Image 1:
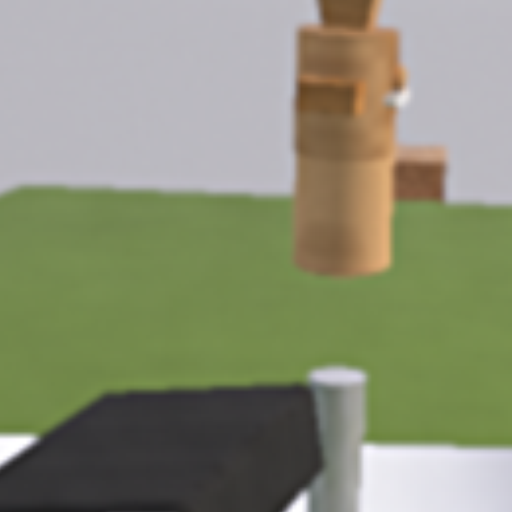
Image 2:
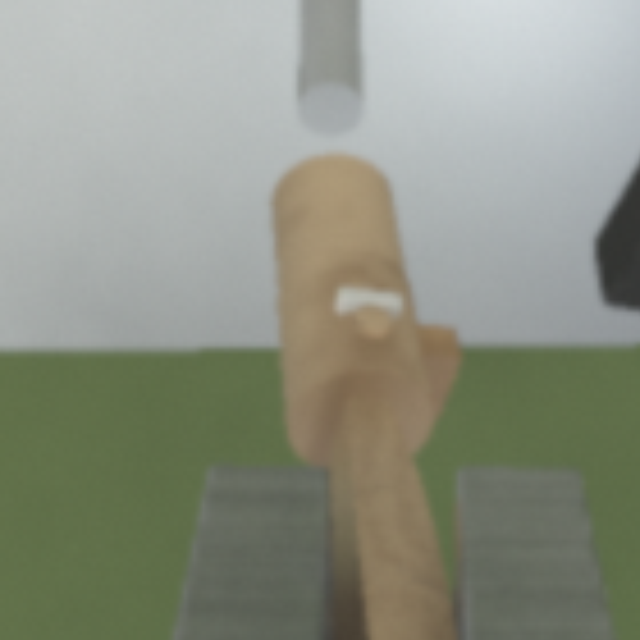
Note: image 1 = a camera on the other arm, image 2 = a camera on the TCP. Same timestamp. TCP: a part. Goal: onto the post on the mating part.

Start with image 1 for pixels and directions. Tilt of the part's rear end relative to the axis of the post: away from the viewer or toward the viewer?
Toward
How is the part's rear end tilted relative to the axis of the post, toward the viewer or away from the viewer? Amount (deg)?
Toward, 5 degrees
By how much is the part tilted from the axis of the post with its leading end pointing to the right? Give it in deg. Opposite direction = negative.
0
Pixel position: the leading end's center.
(340, 264)
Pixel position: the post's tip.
(337, 376)
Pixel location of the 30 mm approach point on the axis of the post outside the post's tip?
(347, 86)
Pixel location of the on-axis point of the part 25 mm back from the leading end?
(348, 20)
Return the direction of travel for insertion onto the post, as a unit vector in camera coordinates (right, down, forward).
[-0.04, 0.99, 0.11]
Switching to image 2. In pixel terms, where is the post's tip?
(330, 110)
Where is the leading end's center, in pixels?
(331, 199)
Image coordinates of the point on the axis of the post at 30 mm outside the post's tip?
(330, 362)
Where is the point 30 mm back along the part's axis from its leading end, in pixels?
(369, 489)
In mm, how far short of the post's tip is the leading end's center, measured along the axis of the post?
11.8 mm
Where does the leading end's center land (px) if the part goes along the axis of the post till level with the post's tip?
(331, 110)
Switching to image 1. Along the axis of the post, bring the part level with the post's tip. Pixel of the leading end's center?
(336, 376)
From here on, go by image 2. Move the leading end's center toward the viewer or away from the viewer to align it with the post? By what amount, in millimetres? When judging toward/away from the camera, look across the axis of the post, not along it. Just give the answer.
Toward, 0.1 mm
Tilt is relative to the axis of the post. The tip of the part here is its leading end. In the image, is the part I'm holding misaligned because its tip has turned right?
No
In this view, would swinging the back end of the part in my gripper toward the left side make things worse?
No
